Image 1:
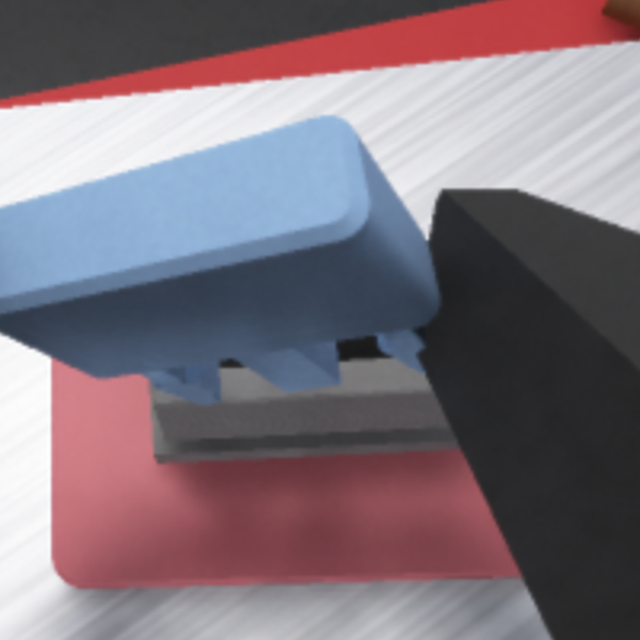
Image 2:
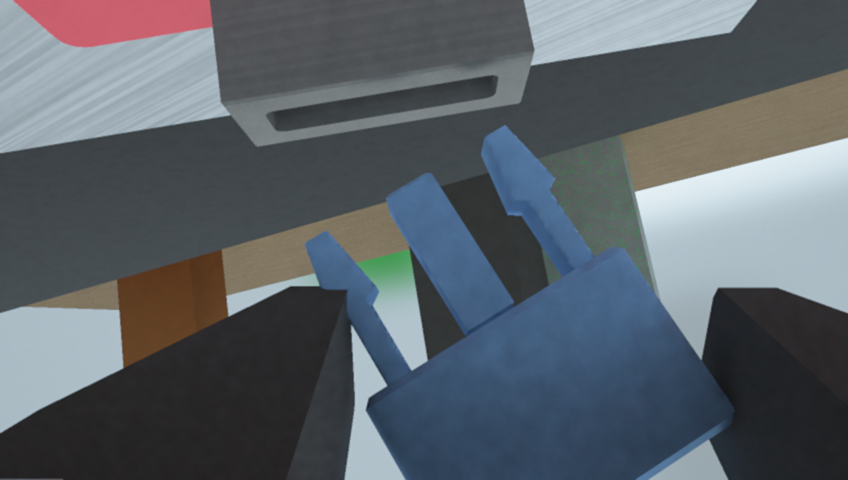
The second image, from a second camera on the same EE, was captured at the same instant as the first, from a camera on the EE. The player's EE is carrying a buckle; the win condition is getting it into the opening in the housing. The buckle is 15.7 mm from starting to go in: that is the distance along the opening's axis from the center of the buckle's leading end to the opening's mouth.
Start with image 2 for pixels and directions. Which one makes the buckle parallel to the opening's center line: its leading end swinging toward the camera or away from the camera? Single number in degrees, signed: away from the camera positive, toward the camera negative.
-1
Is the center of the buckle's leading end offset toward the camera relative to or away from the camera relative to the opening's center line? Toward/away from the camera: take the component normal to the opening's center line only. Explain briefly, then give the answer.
Image 2: leading end at (407, 191), opening at (383, 104)
Image 1: leading end at (310, 358), opening at (305, 334)
Let g be the gap along the axis, d the offset away from image 2's camera, and s the offset to the right in image 2
s ≈ 1.3 mm
In image 2 it looks 11.2 mm out along the axis: 0.92 g + 0.4 d = 11.2
In image 1 it looks -2.5 mm out along the axis: 0.32 g + 0.91 d - 0.27 s = -2.5
Solving: g = 15.6 mm, d = -7.8 mm
Answer: Toward
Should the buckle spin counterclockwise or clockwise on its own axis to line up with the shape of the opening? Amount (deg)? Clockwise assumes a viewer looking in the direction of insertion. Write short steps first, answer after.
Across its leading end, its midline runs from (308, 249) to (503, 134)
Matched to the opening, that would run from (309, 249) to (503, 133)
So it's rolled about 1° clockwise
Answer: Counterclockwise, 1 degree
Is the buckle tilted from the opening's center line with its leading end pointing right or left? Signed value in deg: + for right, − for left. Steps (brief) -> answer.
Leading end at (407, 191)
30 mm back along its center line: (536, 395)
If it were straight, that would be at (447, 429)
The difference has a component of 93.9 px right
At about 8.32 px/mm, that's 93.9 / 8.32 = 11.3 mm
Its rear end leans asin(11.3 / 30) = 22° that way, so its leading end points left
Answer: -22
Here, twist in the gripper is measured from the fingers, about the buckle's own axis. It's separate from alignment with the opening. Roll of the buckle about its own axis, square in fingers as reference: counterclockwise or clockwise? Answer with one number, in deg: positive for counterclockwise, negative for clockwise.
0
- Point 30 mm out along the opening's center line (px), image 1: (320, 243)
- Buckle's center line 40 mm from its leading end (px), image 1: (151, 236)
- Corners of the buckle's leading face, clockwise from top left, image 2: (303, 243), (506, 124), (500, 144), (313, 254)
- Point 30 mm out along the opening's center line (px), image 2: (416, 308)
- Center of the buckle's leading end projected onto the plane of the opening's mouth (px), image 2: (389, 79)
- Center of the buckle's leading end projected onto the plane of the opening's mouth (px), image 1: (303, 394)
